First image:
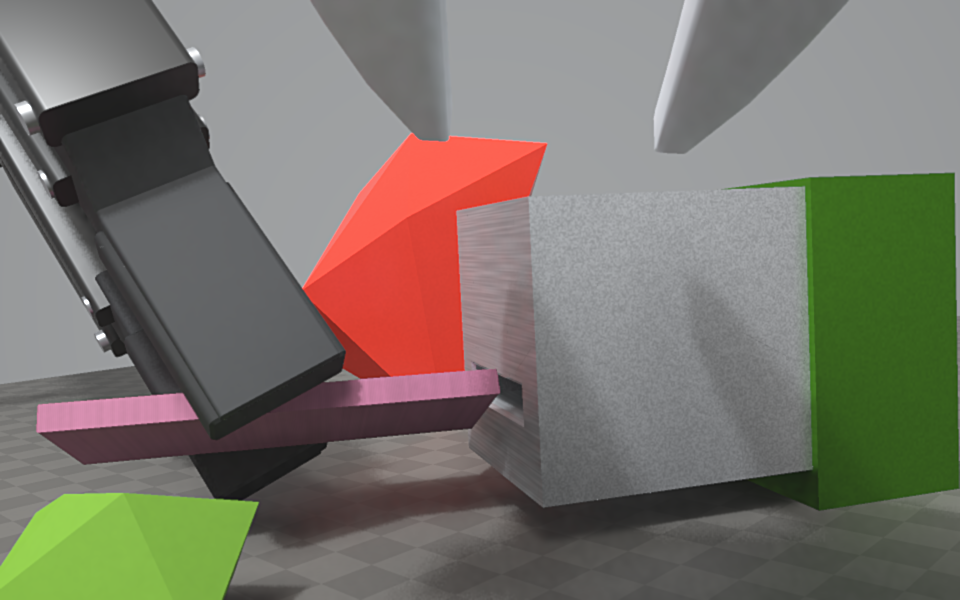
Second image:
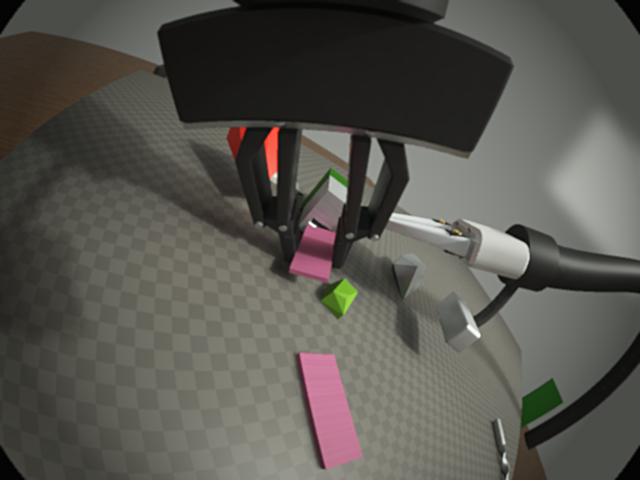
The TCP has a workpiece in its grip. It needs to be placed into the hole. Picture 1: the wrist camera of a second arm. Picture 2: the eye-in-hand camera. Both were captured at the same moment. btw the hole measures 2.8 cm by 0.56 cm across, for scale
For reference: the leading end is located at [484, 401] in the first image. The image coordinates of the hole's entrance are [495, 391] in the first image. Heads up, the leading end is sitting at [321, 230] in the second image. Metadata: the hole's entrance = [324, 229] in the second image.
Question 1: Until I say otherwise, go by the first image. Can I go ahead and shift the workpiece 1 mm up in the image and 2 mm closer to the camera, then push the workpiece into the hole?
Not yet. Tilt the workpiece's tail end 4 degrees closer to the camera, pivoting on its leading end. Roll it 24 degrees clockwise, as seen from its tail end. Then make that move, and slide it straight in.
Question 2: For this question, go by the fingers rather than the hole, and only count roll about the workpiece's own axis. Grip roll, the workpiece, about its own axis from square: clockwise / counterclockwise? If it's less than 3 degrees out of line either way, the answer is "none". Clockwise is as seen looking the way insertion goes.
clockwise
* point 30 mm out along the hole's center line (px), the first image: [318, 408]
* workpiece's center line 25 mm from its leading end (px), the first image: [338, 413]
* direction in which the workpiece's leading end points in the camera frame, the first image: [0.98, -0.06, 0.21]
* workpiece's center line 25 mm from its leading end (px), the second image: [317, 244]
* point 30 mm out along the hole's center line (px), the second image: [321, 247]
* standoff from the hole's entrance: 2 mm
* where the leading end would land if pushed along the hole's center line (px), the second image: [321, 229]
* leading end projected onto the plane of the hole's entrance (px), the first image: [493, 400]
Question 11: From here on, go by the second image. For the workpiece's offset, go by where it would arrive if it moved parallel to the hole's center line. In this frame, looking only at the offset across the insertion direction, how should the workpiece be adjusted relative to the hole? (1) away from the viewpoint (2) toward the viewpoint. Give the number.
2
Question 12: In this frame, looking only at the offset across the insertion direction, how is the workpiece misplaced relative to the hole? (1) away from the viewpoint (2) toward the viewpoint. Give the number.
1
